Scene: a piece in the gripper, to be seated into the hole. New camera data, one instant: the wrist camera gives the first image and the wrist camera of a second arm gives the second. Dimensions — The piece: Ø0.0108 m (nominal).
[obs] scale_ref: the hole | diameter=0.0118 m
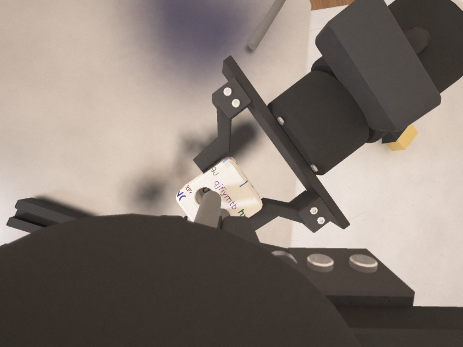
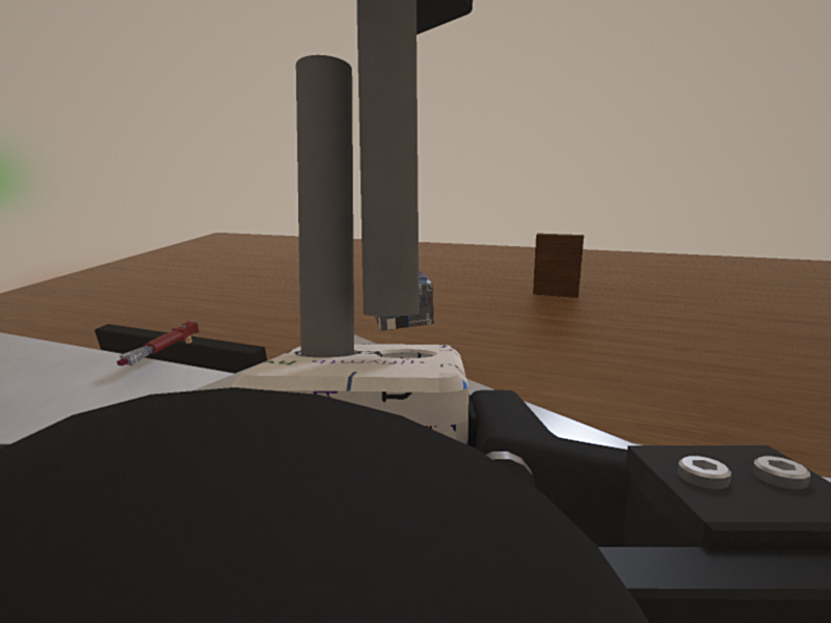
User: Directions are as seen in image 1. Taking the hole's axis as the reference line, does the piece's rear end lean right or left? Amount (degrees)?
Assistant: right, 1°

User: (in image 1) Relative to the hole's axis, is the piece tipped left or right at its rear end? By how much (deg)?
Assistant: right, 1°
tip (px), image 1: [211, 200]
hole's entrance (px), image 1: [205, 197]
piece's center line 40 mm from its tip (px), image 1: [206, 223]
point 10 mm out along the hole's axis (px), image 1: [203, 201]
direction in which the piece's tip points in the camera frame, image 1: [-0.03, -0.17, 0.99]
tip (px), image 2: [391, 313]
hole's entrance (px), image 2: [405, 353]
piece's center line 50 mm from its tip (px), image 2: [387, 41]
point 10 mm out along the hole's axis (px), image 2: [405, 304]
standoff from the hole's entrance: 8.4 mm
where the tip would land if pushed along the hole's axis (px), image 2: [391, 356]
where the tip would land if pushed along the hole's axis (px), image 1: [212, 196]
